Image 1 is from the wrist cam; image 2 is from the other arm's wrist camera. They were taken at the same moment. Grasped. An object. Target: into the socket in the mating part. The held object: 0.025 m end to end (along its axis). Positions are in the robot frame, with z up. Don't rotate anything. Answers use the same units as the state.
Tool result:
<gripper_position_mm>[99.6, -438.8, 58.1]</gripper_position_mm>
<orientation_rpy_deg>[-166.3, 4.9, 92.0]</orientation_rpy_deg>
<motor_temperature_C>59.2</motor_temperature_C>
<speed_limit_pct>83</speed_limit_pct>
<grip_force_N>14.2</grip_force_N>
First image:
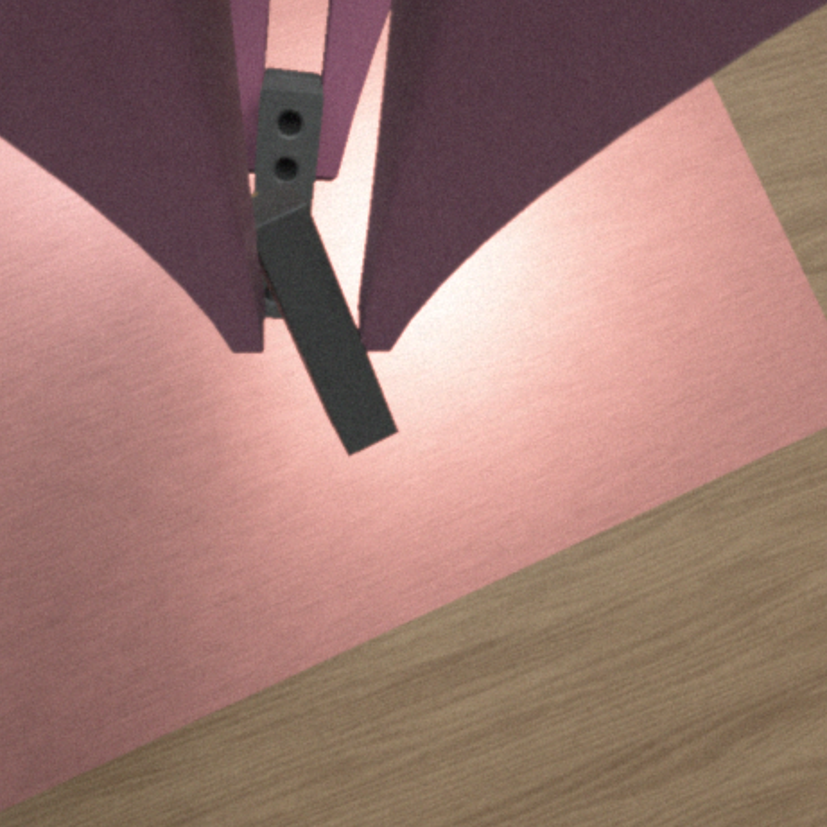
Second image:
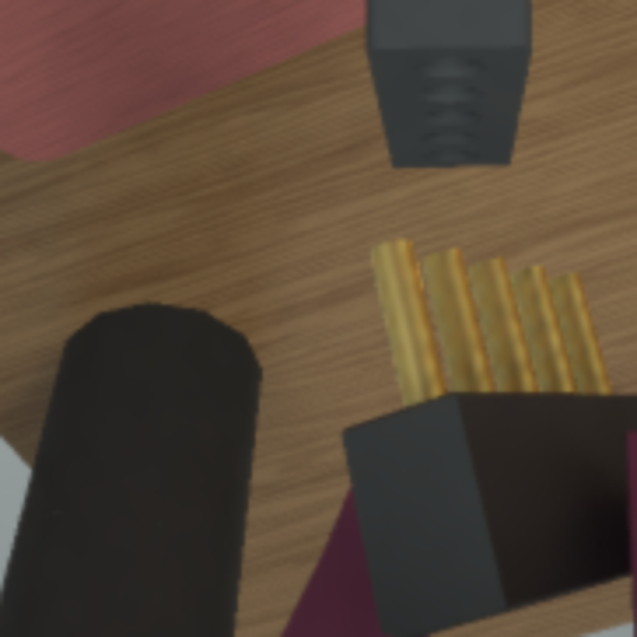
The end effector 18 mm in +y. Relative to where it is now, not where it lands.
[0.0, 18.0, 0.0]
